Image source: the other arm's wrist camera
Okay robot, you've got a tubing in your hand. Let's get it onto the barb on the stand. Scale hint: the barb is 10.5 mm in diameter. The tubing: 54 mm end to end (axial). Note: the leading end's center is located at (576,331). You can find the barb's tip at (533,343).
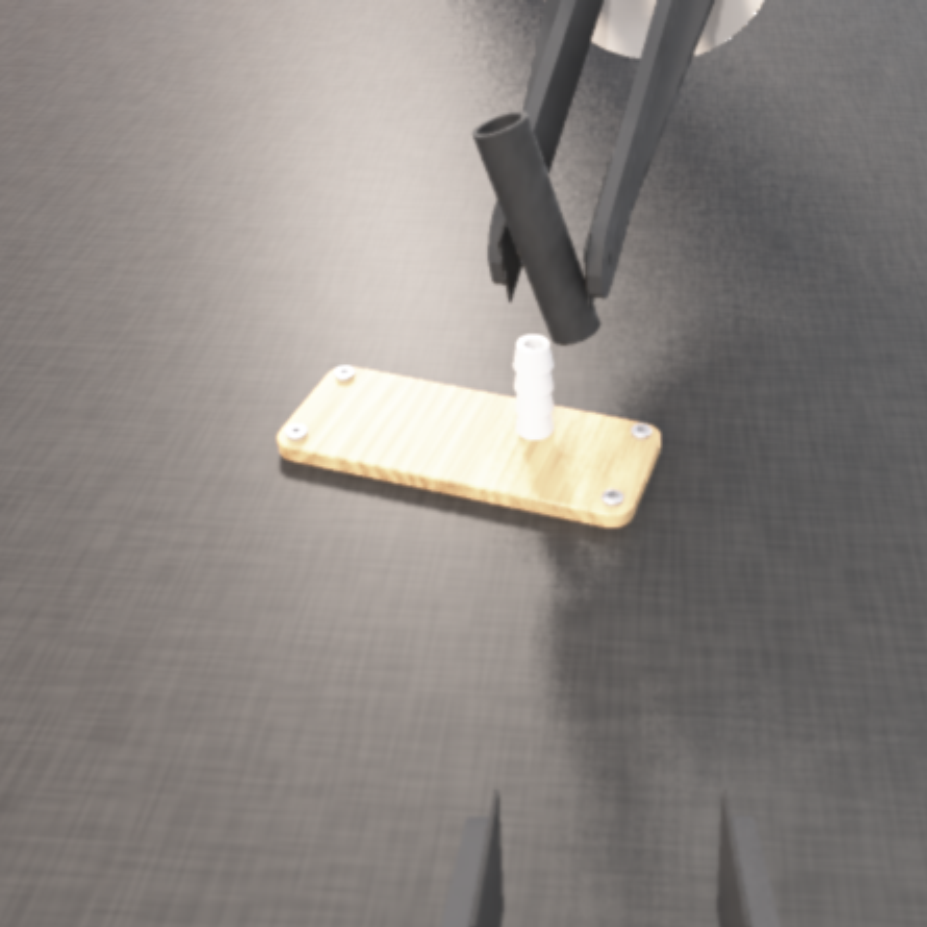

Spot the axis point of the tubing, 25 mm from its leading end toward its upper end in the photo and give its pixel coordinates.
(543,241)

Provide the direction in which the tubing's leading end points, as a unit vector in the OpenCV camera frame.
[0.30, 0.74, 0.60]

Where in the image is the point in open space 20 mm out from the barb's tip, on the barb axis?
(531,273)

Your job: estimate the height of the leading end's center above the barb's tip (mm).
3.8

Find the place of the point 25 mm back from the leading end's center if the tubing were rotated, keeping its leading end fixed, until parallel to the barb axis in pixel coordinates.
(577,240)

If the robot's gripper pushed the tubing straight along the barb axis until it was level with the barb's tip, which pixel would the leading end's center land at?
(576,344)

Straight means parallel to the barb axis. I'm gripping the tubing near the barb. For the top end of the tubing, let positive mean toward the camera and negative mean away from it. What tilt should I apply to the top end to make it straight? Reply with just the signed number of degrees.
5.5

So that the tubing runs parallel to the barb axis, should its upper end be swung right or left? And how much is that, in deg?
19.1° right

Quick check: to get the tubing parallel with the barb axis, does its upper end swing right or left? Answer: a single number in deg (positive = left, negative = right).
-19.1
